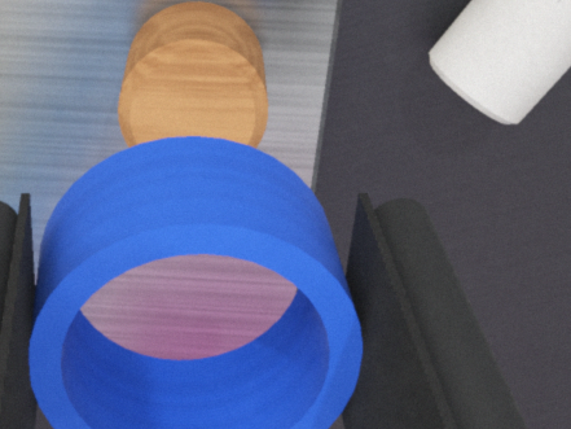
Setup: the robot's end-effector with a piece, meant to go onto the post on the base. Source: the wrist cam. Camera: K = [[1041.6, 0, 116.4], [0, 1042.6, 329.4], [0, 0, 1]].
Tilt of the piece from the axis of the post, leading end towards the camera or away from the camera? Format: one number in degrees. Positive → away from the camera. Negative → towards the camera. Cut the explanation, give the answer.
-3
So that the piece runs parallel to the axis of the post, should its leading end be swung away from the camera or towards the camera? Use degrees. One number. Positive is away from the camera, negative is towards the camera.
+3
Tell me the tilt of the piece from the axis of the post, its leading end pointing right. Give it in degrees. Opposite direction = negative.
-5
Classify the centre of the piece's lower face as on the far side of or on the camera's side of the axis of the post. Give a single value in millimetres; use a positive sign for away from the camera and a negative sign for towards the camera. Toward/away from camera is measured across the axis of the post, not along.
-1.2
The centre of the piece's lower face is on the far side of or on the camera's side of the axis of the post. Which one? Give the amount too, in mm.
Camera's side, 1.2 mm
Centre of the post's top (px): (192, 118)
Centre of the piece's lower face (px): (185, 267)
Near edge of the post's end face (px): (195, 57)
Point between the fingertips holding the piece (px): (189, 287)
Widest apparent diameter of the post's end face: 125 px
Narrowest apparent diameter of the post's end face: 117 px
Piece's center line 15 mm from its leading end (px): (193, 350)
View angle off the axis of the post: 23 deg
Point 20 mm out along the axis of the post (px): (189, 177)
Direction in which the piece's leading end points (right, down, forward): [0.00, -0.61, 0.80]
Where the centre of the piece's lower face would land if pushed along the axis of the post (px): (193, 110)
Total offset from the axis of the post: 1.2 mm
